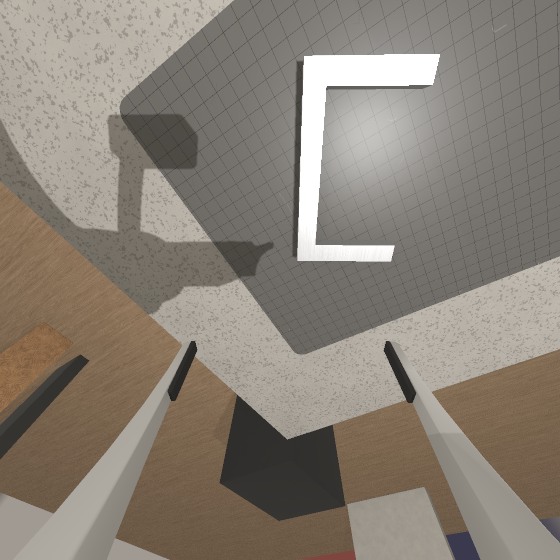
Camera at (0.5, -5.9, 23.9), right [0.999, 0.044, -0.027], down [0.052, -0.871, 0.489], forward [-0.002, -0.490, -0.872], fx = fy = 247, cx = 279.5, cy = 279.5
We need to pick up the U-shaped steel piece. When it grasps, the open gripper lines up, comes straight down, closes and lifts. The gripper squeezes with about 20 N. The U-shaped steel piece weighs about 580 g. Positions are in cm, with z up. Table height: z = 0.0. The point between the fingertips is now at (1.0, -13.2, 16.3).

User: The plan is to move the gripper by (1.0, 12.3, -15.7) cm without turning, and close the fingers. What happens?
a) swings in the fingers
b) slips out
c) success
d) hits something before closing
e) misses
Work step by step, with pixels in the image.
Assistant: Open fingertips: (258, 65) and (365, 61)
Their height above the table: 0.6 cm
Way in: a finger hits the U-shaped steel piece at (369, 55).
Answer: d

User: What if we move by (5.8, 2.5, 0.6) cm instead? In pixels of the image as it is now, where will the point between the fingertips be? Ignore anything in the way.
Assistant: (462, 311)

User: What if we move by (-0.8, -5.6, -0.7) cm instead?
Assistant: (267, 411)

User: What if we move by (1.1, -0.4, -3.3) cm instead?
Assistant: (309, 307)

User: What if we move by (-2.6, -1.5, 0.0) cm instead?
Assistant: (229, 368)

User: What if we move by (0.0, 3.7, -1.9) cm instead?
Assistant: (294, 243)

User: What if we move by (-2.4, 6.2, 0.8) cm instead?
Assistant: (209, 185)

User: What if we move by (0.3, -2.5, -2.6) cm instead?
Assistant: (291, 344)

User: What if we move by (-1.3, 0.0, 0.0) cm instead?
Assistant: (257, 343)
